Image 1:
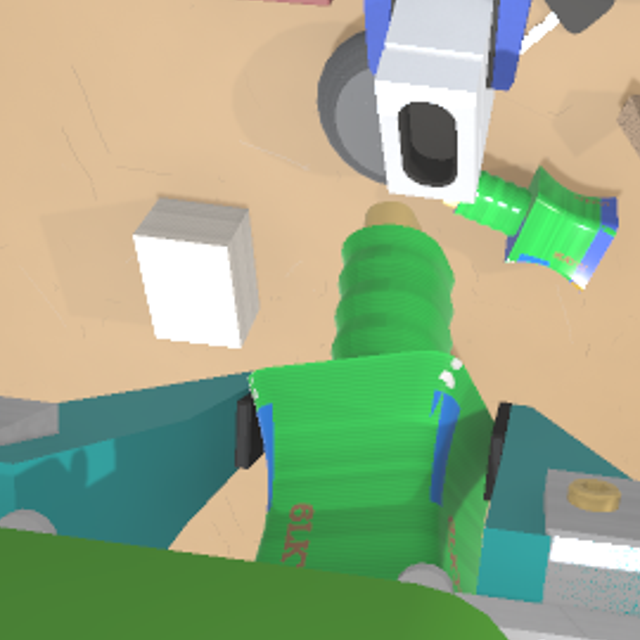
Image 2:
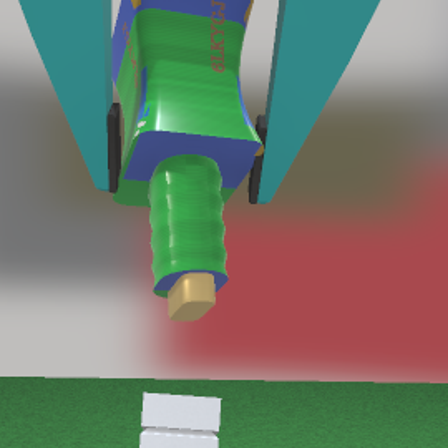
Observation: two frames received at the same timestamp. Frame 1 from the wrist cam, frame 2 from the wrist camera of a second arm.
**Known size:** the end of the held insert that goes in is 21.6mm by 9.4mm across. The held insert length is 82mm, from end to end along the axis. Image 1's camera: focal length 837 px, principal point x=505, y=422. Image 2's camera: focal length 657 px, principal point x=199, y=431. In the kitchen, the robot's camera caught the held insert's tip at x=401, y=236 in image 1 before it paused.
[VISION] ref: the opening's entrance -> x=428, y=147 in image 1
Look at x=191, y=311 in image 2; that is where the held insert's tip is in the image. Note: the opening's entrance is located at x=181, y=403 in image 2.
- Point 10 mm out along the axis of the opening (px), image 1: x=420, y=183
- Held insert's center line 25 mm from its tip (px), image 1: x=394, y=346
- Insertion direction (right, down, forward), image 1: [0.13, -0.89, 0.43]
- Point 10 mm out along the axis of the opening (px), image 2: x=184, y=368
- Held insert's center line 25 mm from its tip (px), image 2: x=186, y=225
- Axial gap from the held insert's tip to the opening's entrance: 25.7 mm
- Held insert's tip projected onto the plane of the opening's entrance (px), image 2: x=185, y=402
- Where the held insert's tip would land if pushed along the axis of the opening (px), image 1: x=423, y=138

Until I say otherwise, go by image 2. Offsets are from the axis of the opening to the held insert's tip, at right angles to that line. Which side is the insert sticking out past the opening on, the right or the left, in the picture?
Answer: right

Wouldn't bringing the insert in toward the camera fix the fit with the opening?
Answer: No

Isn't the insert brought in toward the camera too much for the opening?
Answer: Yes

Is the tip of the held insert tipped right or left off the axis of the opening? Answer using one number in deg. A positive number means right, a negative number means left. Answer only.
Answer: +7

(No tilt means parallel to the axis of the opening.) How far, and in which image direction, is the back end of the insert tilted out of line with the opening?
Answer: 7° to the left

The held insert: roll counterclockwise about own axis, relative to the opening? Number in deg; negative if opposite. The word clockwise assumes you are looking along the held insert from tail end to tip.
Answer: +15

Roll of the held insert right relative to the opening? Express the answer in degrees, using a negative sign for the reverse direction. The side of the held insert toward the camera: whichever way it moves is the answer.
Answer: +15

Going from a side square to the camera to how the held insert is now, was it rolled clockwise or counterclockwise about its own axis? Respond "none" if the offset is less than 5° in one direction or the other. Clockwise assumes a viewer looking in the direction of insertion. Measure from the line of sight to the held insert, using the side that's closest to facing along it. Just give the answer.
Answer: Counterclockwise

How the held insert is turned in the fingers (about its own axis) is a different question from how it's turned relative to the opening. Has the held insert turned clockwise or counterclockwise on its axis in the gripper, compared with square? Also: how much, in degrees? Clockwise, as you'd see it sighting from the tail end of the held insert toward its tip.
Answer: 15° counterclockwise
